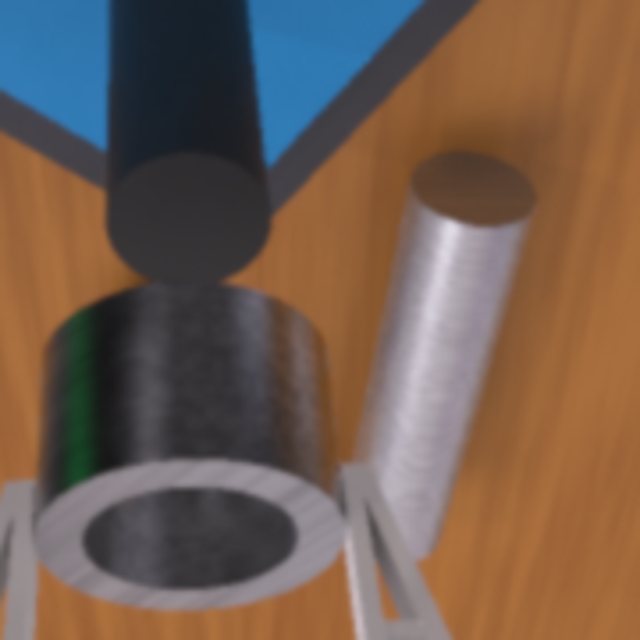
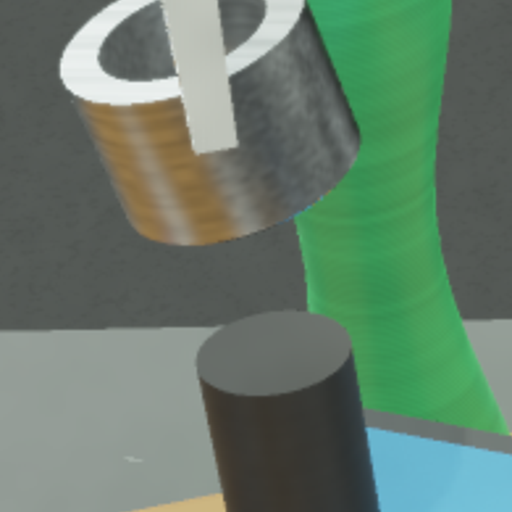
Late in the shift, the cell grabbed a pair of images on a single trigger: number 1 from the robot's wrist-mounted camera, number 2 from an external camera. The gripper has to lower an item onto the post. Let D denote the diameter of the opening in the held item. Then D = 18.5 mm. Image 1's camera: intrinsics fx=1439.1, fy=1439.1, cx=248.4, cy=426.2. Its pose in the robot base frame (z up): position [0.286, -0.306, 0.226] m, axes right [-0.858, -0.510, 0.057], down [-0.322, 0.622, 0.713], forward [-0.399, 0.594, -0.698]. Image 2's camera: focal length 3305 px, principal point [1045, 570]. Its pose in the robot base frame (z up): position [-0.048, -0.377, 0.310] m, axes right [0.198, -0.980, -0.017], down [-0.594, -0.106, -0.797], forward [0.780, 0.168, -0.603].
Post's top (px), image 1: [188, 222]
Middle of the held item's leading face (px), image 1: [185, 368]
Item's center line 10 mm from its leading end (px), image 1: [188, 461]
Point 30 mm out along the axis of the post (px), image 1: [198, 430]
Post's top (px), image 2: [273, 352]
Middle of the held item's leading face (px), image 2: [244, 173]
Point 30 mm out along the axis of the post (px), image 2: [229, 116]
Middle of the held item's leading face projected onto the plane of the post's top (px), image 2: [276, 347]
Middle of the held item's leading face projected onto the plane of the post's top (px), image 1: [180, 219]

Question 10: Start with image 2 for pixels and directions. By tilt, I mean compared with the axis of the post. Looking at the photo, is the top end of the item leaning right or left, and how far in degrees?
Left, 11.4°

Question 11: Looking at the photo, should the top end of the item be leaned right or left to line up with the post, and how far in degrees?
Right, 11.4°

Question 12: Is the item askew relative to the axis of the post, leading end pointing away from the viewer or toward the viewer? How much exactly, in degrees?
0.1 degrees away

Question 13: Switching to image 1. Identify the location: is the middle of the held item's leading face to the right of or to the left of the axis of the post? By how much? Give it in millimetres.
1 mm left

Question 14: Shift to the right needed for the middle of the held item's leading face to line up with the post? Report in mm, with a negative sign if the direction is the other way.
+1
